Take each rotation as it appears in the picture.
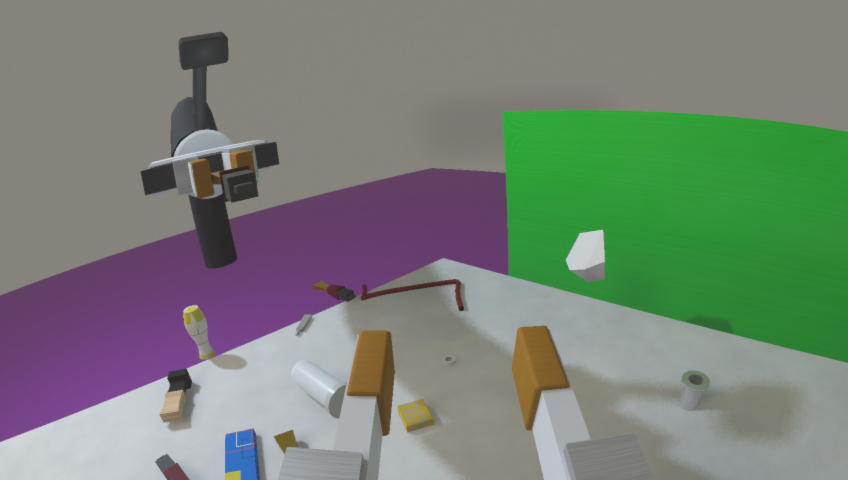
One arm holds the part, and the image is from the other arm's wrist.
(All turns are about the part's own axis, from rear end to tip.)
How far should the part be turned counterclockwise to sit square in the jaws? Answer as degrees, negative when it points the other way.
0.0
